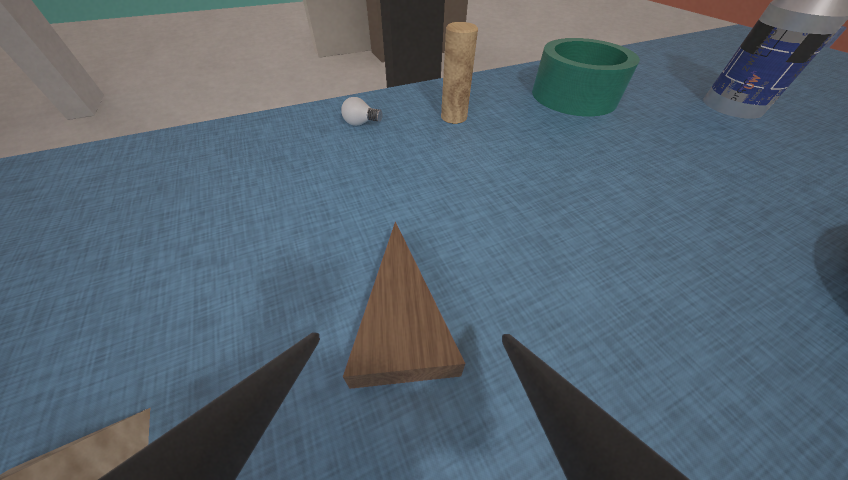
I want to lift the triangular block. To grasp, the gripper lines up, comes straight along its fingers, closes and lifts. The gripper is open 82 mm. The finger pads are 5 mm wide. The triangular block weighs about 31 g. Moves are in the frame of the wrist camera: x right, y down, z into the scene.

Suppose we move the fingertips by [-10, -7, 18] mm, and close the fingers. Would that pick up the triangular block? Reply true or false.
false

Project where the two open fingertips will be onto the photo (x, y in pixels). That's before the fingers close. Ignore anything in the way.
[312, 311] and [473, 312]

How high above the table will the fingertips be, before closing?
23 mm
